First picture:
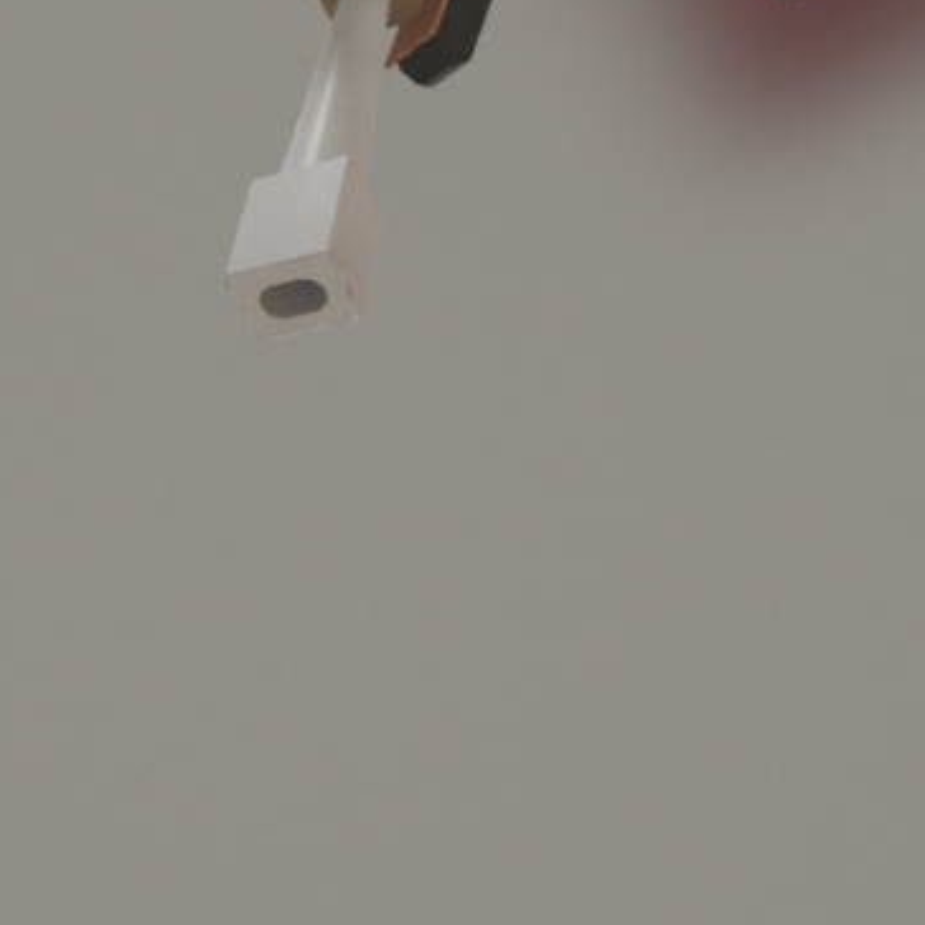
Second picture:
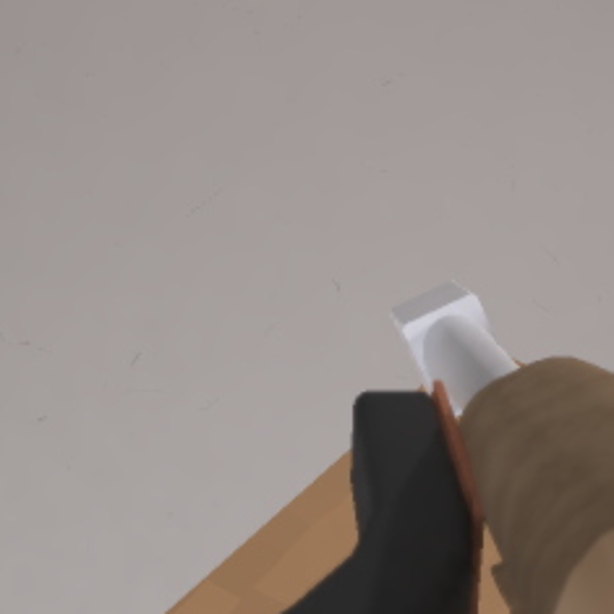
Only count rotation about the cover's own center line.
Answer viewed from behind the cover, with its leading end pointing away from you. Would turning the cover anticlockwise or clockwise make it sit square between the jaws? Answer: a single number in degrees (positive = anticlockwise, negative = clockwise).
-26.2
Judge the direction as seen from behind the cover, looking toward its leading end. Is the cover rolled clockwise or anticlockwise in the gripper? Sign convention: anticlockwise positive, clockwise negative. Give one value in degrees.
26.2
